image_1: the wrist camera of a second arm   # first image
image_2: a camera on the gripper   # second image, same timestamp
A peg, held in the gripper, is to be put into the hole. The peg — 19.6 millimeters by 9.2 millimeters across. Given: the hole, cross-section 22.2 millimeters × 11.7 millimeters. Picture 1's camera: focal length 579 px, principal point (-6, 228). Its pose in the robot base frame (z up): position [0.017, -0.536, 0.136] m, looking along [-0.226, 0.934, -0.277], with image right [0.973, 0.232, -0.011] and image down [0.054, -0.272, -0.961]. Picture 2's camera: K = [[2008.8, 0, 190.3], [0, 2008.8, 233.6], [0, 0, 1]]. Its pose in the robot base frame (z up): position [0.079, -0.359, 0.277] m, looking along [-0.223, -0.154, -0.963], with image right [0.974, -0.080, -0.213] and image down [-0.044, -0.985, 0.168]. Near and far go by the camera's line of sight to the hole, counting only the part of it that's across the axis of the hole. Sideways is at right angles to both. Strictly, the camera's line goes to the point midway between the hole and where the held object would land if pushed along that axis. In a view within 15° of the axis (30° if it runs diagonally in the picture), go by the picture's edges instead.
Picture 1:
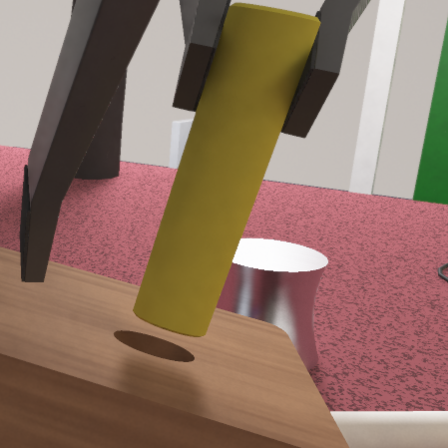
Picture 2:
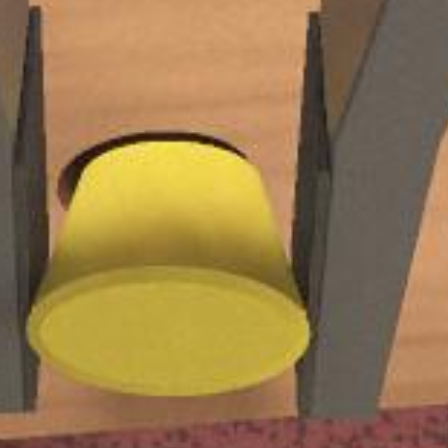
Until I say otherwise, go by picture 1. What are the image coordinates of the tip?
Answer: (167, 325)
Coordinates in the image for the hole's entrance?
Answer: (153, 345)
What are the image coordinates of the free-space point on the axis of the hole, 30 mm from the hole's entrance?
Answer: (187, 244)
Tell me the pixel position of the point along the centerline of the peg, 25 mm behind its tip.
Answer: (197, 239)
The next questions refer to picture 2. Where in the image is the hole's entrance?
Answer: (155, 183)
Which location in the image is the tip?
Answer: (171, 182)
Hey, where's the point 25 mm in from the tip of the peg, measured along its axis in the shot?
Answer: (170, 215)
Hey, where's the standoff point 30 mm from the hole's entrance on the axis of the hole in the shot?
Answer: (152, 223)
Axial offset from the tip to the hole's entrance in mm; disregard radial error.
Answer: 6.7 mm
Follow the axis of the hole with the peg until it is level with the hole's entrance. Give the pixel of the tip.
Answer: (171, 174)
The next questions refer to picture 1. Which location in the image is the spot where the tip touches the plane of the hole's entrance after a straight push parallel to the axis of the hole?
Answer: (160, 346)
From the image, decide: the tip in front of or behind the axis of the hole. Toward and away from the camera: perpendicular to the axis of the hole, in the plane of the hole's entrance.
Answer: behind
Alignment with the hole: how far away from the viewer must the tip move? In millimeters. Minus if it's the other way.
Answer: -1.2
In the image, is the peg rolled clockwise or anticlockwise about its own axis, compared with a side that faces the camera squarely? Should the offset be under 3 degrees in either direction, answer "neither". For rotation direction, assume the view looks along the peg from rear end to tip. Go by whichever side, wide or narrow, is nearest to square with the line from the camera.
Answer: anticlockwise
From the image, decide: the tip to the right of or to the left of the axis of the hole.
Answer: right
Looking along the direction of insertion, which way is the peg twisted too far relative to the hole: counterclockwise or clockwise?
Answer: clockwise
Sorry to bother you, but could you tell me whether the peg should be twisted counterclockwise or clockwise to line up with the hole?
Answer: Counterclockwise
